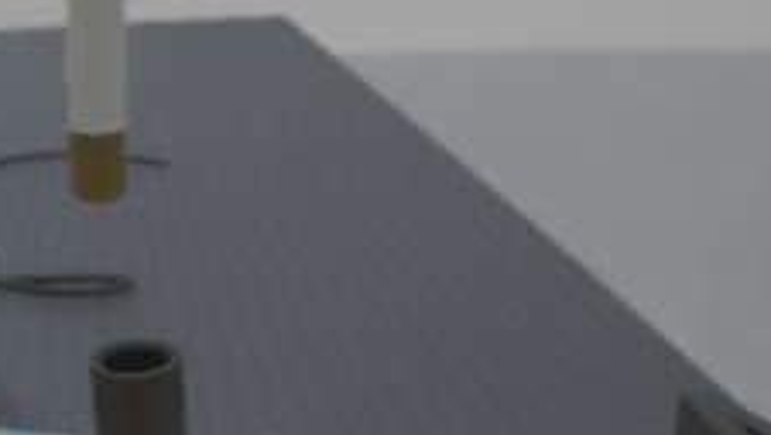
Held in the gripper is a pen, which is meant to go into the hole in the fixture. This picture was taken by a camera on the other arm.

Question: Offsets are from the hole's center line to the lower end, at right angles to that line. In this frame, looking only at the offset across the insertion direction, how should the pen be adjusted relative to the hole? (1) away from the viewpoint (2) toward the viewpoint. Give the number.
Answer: 1
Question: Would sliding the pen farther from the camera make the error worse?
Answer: No
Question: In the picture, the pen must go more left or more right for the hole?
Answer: More right
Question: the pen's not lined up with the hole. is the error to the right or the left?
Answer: to the left
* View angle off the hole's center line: 65.5 deg
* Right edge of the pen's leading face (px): (120, 195)
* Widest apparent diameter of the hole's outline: 67 px
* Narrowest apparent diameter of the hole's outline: 28 px
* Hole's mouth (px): (135, 356)
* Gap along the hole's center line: 32.6 mm
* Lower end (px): (98, 196)
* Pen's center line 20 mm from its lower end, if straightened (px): (91, 83)
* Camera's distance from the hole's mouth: 21.0 cm
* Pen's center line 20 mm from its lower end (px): (96, 85)
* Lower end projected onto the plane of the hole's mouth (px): (111, 366)
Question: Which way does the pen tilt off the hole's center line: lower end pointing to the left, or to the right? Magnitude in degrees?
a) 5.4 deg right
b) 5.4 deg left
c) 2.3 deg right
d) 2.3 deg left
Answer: d
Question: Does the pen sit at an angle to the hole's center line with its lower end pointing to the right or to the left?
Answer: Left
